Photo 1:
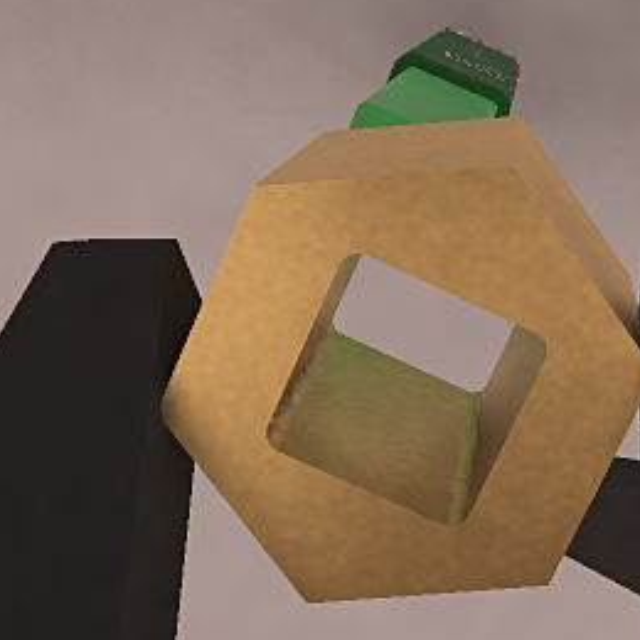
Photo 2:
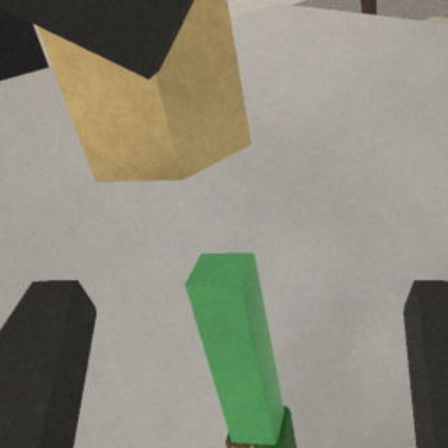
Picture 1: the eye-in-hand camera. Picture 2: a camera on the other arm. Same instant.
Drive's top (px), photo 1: (397,186)
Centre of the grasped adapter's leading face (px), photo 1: (439,288)
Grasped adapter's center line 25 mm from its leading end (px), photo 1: (412,371)
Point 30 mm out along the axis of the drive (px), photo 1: (361,241)
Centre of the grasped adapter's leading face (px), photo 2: (168,148)
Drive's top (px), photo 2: (220,269)
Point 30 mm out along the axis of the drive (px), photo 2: (187,130)
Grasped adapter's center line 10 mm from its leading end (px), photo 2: (152,87)
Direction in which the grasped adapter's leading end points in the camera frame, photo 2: [0.11, 0.76, 0.64]
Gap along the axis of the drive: 29.8 mm
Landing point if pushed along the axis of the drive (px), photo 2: (206,288)
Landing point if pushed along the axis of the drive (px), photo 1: (459,225)

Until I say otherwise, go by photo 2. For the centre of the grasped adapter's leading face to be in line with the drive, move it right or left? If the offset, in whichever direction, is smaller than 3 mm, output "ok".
Right

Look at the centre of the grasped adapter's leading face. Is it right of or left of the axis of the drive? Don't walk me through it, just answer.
Left

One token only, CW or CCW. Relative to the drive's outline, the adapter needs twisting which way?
CCW

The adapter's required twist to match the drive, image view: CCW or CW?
CCW

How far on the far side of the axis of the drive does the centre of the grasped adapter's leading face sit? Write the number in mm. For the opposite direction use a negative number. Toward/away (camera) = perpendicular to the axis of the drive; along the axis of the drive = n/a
-5.9
